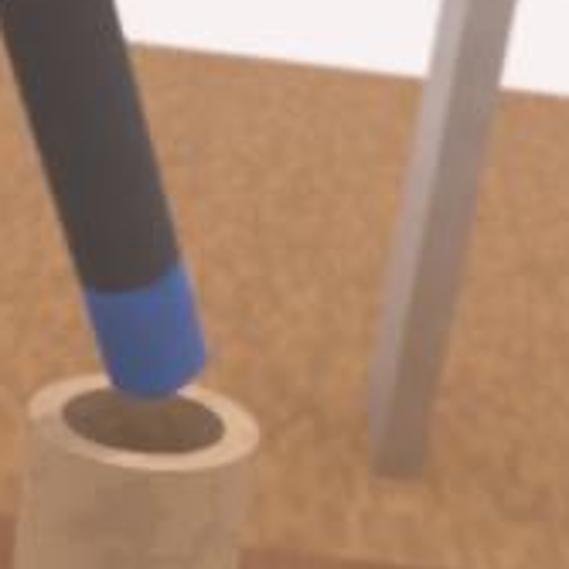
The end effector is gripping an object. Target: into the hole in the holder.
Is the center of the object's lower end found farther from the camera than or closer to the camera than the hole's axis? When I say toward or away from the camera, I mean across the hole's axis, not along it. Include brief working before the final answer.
Lower end at (159, 372), hole at (143, 419)
Gap along the axis ≈ 4.3 mm
Pushed straight in, it lands at (154, 414)
Its miss has a component of 6.2 px farther from the camera
Scale that way ≈ 4.27 px/mm
Offset = 6.2 / 4.27 = 1.5 mm
So: farther
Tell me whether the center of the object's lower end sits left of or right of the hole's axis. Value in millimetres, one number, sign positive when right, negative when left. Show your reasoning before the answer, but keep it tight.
Lower end at (159, 372), hole at (143, 419)
Gap along the axis ≈ 4.3 mm
Pushed straight in, it lands at (154, 414)
Its miss has a component of 10.1 px right
Scale that way ≈ 10.76 px/mm
Offset = 10.1 / 10.76 = 0.9 mm
So: 0.9
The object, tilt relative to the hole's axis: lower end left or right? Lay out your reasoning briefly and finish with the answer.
Lower end at (159, 372)
30 mm back along its center line: (77, 84)
If it were straight, that would be at (201, 45)
The difference has a component of 115.5 px left
At about 12.11 px/mm, that's 115.5 / 12.11 = 9.5 mm
Its tail end leans asin(9.5 / 30) = 18° that way, so its lower end points right
So: right
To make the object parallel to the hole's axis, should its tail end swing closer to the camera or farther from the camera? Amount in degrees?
farther, 17°
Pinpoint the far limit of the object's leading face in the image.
(159, 348)
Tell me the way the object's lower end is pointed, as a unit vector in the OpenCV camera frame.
[0.23, 0.74, 0.63]
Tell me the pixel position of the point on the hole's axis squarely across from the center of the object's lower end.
(149, 376)
